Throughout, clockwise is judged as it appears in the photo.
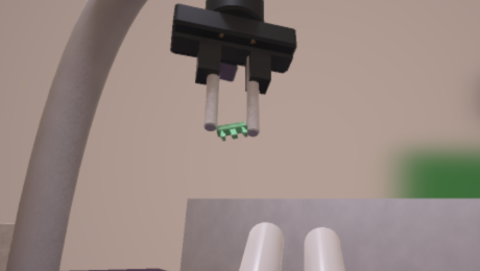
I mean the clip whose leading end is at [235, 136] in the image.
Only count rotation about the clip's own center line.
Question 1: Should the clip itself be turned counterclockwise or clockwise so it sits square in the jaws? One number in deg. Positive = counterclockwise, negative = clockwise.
-18
